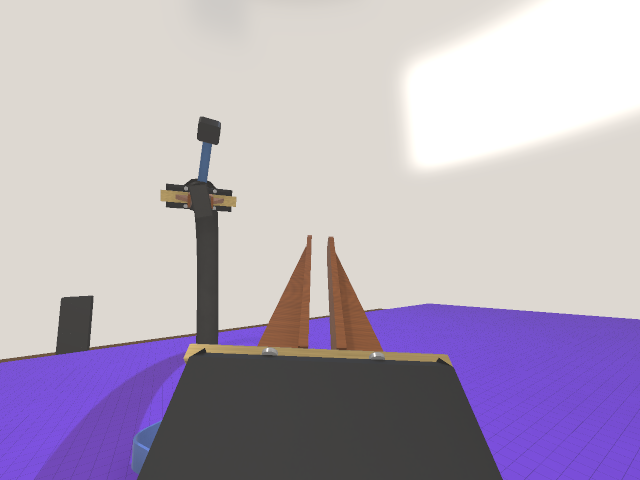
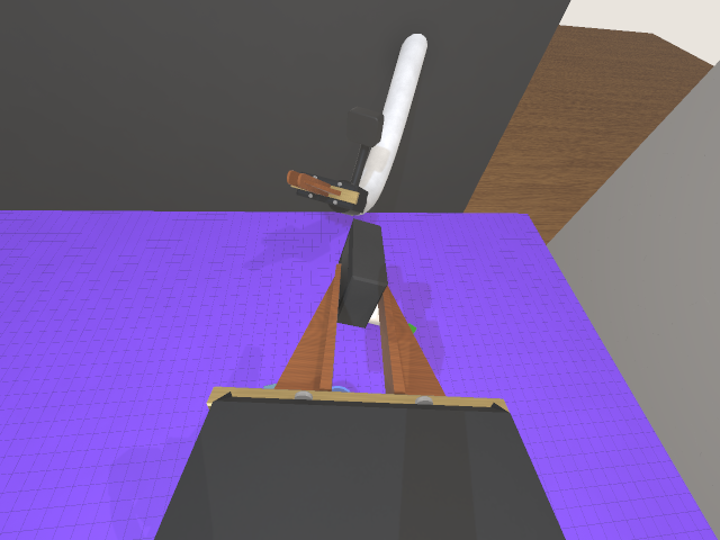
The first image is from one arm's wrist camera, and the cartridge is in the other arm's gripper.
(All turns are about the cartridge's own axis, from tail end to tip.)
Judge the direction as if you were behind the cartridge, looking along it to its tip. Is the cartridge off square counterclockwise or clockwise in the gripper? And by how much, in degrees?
clockwise, 13°

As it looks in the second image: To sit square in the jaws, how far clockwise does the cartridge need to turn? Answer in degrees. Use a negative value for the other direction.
-13
